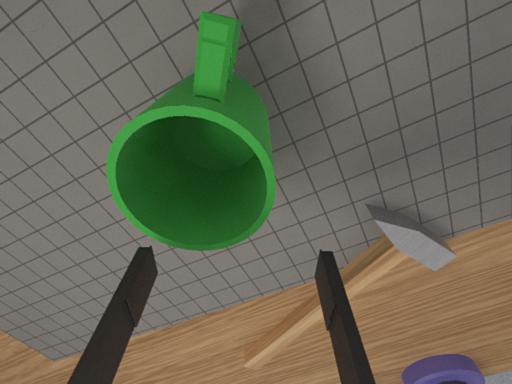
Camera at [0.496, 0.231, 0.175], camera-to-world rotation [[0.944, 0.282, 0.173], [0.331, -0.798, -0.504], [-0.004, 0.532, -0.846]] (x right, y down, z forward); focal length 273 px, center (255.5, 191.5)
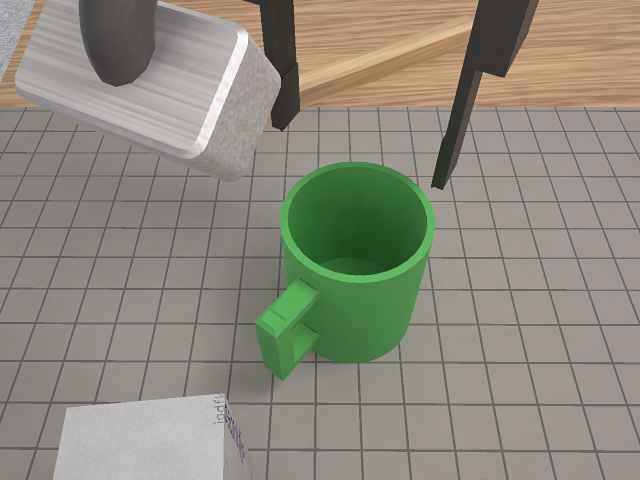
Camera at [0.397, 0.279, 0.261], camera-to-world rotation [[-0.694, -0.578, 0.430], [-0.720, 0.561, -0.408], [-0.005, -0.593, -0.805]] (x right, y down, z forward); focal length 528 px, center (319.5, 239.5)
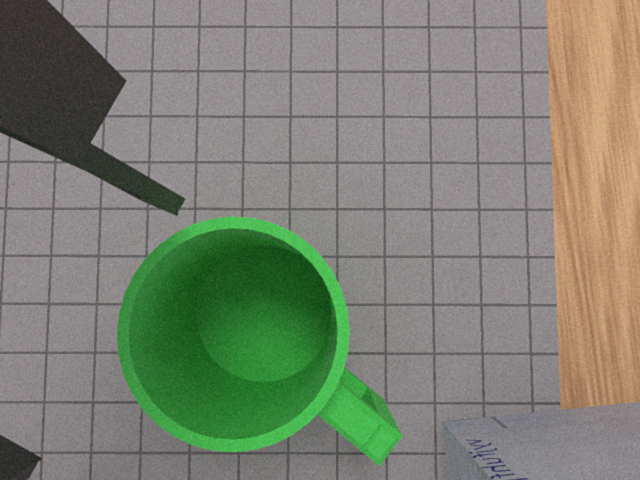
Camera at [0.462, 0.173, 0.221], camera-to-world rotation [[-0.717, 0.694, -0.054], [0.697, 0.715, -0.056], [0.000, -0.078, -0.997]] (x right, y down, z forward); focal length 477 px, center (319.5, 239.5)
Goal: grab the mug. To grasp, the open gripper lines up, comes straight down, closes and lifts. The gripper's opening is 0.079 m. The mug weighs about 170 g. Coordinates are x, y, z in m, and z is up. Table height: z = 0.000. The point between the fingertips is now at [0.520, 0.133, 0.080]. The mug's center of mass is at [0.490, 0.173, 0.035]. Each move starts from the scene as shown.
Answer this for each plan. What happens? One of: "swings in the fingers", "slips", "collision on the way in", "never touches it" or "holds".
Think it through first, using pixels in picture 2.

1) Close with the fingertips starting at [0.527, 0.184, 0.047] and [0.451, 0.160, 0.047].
Open fingertips: [278, 238] and [425, 302]
Their height above the table: 0.047 m
Way in: clear.
The fingers overlap it by 0.033 m from their tips.
Width at the pads: 0.067 m
Once gripped, the pads press on it head-on.
Weight: about 170 g
Center of mass: [345, 281], 0.000 m horizontally from the middle of where it's gripped
The pads can hold that.
Answer: holds

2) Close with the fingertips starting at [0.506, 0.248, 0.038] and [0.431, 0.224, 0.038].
Open fingertips: [204, 355] and [361, 440]
Their height above the table: 0.038 m
Way in: clear.
Between the pads: nothing. They close 0.002 m to the side of it.
Answer: never touches it

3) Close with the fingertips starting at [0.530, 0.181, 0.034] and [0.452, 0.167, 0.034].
Open fingertips: [281, 244] and [410, 323]
Their height above the table: 0.034 m
Way in: clear.
The fingers overlap it by 0.046 m from their tips.
Width at the pads: 0.067 m
Once gripped, the pads press on it head-on.
Weight: about 170 g
Center of mass: [345, 281], 0.001 m horizontally from the middle of where it's gripped
The pads can hold that.
Answer: holds

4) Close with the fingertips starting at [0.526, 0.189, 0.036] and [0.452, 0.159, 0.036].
Open fingertips: [274, 256] and [421, 310]
Their height above the table: 0.036 m
Way in: clear.
The fingers overlap it by 0.044 m from their tips.
Width at the pads: 0.067 m
Once gripped, the pads press on it head-on.
Weight: about 170 g
Center of mass: [345, 281], 0.002 m horizontally from the middle of where it's gripped
The pads can hold that.
Answer: holds

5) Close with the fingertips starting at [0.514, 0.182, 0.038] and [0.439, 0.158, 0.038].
Open fingertips: [300, 260] and [446, 325]
Their height above the table: 0.038 m
Way in: a finger hits the mug at [288, 217].
Answer: collision on the way in

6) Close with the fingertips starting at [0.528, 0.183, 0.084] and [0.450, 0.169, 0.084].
Open fingertips: [273, 184] and [427, 270]
Their height above the table: 0.084 m
Way in: clear.
Between the pads: nothing. They close 0.004 m short of it.
Answer: never touches it
